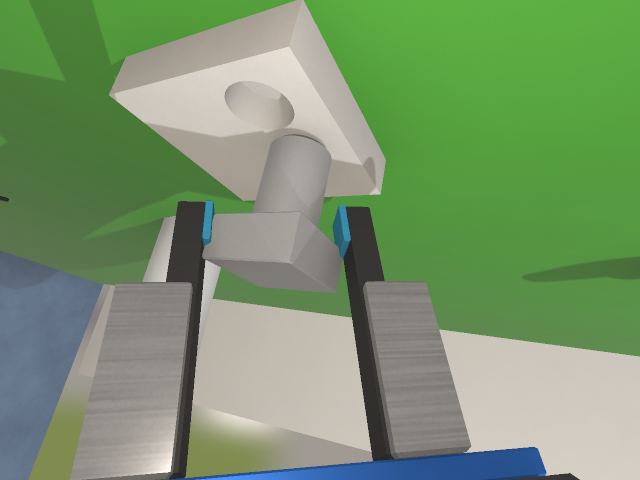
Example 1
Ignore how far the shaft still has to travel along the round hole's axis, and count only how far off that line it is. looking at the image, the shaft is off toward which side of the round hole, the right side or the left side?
the right side
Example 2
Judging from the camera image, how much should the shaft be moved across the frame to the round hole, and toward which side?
16.6 mm toward the left
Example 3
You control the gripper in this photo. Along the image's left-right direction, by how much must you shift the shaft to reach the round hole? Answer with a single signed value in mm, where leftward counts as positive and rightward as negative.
+16.6 mm
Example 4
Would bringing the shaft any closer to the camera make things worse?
No
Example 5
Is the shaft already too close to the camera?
No
